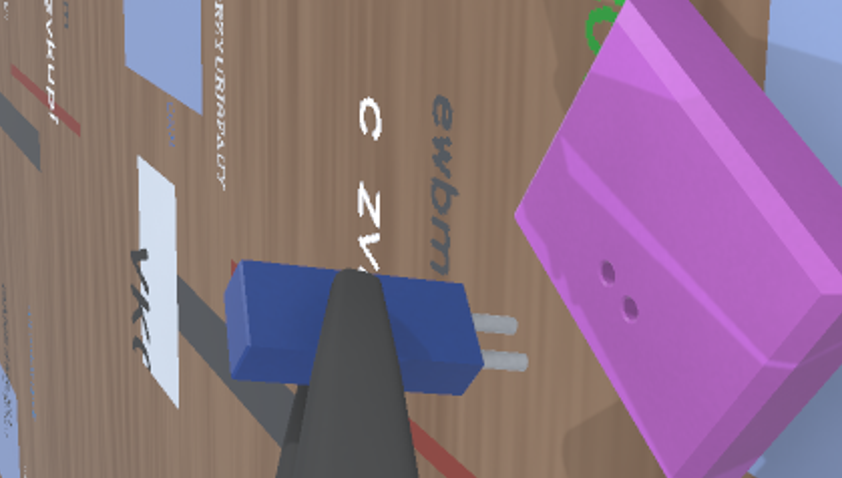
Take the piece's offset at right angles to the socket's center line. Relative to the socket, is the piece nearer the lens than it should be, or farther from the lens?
Farther
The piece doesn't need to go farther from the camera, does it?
No, it doesn't.
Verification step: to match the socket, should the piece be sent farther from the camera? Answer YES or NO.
NO
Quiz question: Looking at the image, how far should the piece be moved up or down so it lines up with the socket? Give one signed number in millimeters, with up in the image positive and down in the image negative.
+3.2 mm
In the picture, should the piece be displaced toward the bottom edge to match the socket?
No
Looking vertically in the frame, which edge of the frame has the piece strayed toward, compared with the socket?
The bottom edge
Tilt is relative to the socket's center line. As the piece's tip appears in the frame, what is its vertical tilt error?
Tip tilted down
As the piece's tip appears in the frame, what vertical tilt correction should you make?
Tip tilted up
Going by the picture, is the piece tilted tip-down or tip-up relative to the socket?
tip-down
